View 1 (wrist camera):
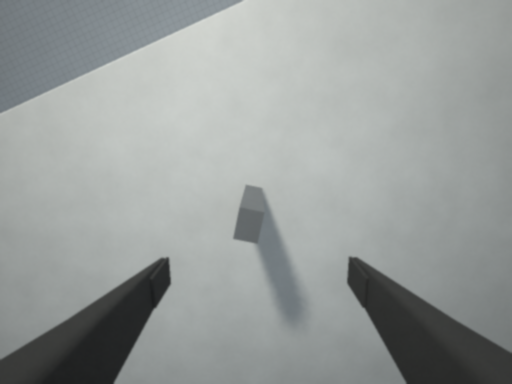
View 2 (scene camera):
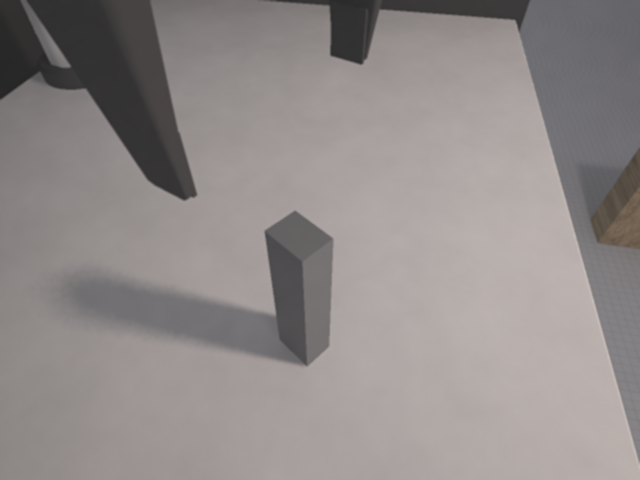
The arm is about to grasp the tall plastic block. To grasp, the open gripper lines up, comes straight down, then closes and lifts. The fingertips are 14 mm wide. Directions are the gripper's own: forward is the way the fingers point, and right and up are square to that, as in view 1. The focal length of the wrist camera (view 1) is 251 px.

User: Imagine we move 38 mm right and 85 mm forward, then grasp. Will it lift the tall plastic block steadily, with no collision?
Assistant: No

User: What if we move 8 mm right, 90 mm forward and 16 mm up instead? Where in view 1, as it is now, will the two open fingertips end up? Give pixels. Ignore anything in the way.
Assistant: (215, 199) and (320, 198)

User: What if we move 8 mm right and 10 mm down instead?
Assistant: (188, 288) and (363, 287)

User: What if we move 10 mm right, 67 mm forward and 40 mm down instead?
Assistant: (216, 273) and (327, 273)

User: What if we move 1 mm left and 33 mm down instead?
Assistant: (173, 328) and (342, 328)
